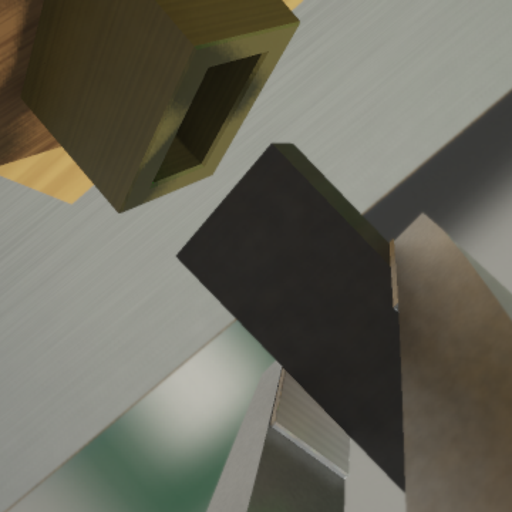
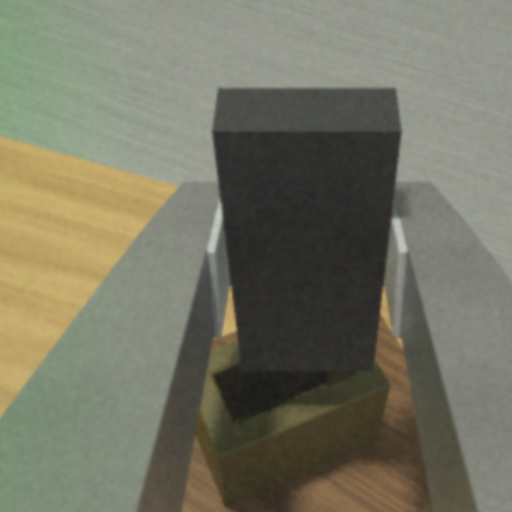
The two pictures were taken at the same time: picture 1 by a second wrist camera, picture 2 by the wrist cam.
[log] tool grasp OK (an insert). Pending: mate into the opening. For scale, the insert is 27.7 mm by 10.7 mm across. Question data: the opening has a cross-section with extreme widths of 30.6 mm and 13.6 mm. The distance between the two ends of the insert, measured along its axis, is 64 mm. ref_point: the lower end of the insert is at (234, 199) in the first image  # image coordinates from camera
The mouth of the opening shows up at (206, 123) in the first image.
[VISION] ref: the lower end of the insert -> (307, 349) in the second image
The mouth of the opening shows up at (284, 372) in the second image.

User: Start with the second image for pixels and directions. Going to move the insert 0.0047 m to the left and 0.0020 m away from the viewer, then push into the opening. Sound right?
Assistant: Not yet. Swing the insert's back end 3 deg to the right and 3 deg toward the viewer, pivoting on its tip. Twist it 26 deg anticlockwise, as seen from its back end. Then make that move, and slide it straight in.
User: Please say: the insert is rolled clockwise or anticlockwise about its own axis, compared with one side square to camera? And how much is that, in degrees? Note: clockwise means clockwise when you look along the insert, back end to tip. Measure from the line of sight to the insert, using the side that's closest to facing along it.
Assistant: 0 deg
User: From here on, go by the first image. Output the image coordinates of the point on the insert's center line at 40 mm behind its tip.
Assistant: (386, 357)
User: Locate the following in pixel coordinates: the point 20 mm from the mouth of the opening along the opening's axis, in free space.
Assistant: (276, 206)
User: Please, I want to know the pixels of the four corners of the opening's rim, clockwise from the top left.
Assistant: (209, 69), (265, 54), (203, 166), (152, 186)
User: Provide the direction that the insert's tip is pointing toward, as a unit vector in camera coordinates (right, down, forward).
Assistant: [-0.69, -0.72, -0.01]
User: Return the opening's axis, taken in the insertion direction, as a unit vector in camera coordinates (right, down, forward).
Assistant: [-0.65, -0.76, 0.02]
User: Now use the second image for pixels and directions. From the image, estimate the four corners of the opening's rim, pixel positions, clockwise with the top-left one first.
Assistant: (212, 373), (330, 327), (356, 372), (234, 423)
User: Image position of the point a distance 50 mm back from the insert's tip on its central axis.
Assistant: (307, 177)
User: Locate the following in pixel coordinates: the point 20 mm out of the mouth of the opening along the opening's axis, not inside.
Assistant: (286, 325)
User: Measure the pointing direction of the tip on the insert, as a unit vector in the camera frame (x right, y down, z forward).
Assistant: [0.00, 0.68, 0.74]
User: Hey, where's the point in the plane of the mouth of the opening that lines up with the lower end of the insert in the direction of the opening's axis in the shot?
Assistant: (304, 381)
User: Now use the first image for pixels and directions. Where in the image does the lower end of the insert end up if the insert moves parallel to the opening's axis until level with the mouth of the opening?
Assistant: (184, 140)
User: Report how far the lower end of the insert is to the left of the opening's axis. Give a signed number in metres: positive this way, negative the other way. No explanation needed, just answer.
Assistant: 0.0051
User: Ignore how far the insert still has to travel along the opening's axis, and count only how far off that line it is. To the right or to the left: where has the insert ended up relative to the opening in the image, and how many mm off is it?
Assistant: To the left, 5.1 mm
